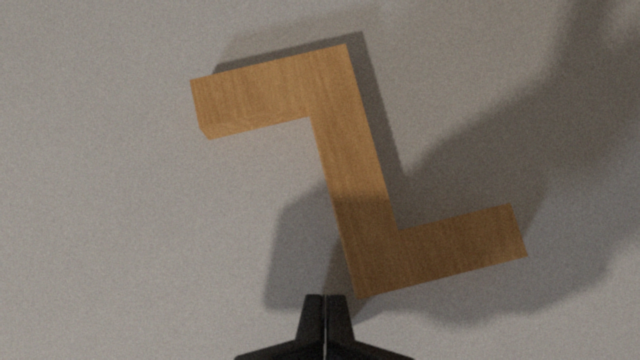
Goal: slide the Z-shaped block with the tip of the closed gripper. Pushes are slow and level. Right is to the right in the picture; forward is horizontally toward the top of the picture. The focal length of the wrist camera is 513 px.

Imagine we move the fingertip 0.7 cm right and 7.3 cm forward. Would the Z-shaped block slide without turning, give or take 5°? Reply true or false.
true
